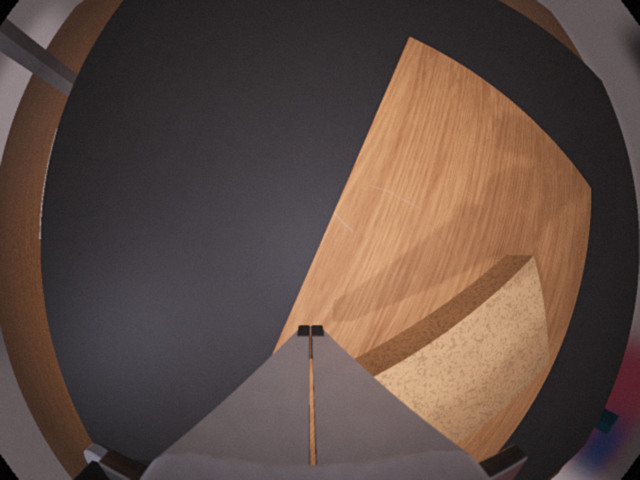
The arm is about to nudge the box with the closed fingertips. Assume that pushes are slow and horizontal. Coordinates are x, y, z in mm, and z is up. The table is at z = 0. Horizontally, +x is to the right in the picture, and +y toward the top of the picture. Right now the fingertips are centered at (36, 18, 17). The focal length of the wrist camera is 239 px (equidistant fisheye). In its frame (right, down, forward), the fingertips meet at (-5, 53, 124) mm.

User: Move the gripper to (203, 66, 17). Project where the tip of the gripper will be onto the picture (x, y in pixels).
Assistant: (532, 246)

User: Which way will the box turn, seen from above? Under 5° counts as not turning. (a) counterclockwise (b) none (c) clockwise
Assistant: b
